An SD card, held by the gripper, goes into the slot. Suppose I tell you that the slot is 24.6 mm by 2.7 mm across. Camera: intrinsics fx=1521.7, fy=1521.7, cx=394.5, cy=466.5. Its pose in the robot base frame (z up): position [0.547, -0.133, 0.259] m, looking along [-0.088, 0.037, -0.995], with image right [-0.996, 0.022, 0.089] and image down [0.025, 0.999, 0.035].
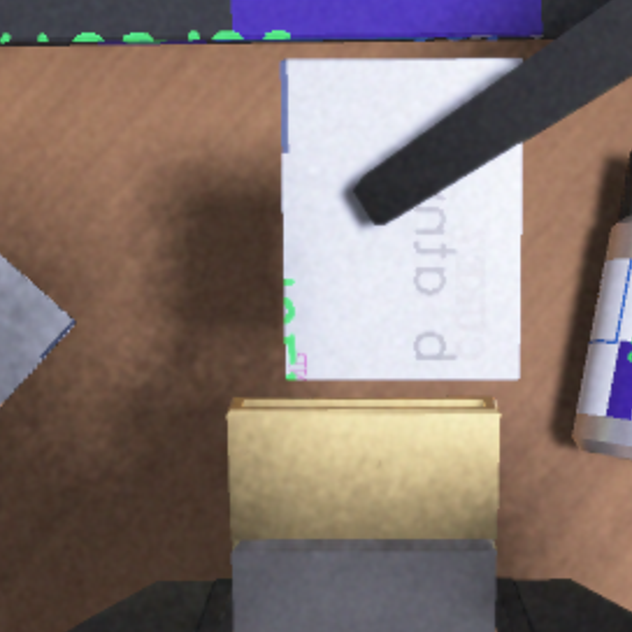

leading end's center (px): (402, 379)
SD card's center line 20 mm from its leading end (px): (401, 182)
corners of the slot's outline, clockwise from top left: (244, 399), (482, 399), (484, 406), (242, 406)
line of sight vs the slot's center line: 74°
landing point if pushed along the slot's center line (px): (402, 396)

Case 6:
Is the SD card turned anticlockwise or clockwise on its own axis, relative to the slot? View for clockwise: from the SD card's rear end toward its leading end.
clockwise

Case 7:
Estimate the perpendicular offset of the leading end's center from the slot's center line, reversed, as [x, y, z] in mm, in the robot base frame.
[4.2, 0.6, 2.0]

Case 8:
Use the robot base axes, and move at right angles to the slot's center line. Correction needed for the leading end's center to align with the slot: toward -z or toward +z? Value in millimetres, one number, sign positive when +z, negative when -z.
2

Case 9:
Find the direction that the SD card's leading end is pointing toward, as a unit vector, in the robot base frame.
[0.00, 0.99, -0.15]

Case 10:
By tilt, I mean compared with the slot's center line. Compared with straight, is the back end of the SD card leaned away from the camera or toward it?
Away from the camera

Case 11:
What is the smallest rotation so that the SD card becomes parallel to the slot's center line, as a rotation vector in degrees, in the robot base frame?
[-7, 0, 0]
